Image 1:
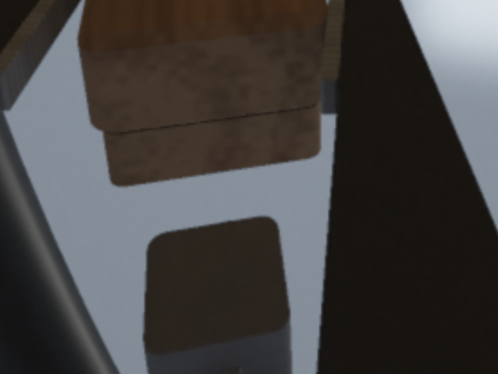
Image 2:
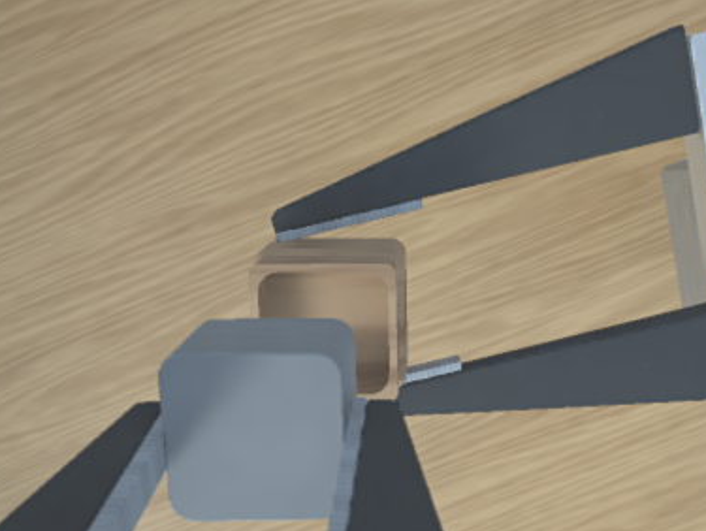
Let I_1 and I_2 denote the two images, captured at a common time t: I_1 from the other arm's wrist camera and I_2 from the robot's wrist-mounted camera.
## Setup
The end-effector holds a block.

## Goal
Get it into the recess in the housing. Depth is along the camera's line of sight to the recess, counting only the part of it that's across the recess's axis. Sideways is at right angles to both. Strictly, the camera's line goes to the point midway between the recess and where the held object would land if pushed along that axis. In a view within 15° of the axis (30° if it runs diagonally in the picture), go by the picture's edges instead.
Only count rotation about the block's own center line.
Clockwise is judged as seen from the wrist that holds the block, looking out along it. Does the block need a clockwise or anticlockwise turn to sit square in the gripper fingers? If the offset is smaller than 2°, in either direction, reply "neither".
neither
